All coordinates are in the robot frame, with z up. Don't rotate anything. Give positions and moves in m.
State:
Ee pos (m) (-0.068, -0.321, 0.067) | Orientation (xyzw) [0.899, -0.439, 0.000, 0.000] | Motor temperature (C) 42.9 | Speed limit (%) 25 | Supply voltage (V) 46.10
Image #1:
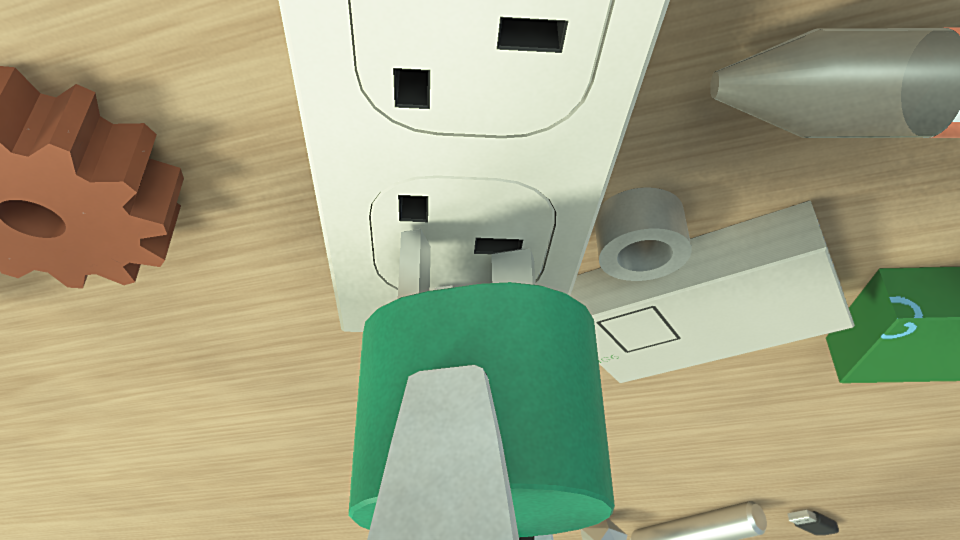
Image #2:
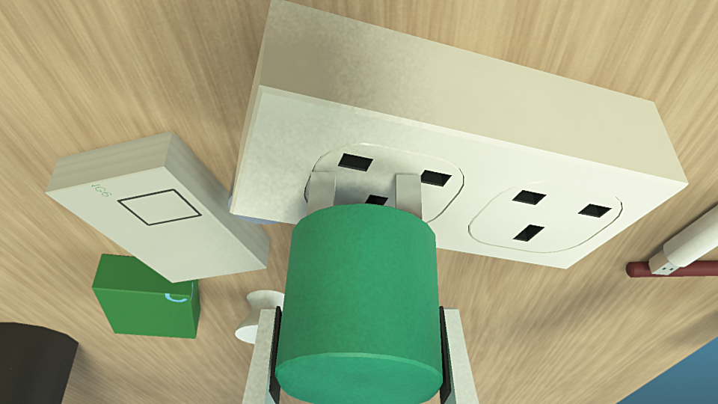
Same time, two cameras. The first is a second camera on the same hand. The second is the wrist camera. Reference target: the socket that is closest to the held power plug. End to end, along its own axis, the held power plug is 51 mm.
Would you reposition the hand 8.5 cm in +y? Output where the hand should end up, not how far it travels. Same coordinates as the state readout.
(-0.068, -0.236, 0.067)

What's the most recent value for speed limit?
25%

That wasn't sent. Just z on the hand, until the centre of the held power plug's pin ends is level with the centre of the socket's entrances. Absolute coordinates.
(-0.068, -0.321, 0.066)
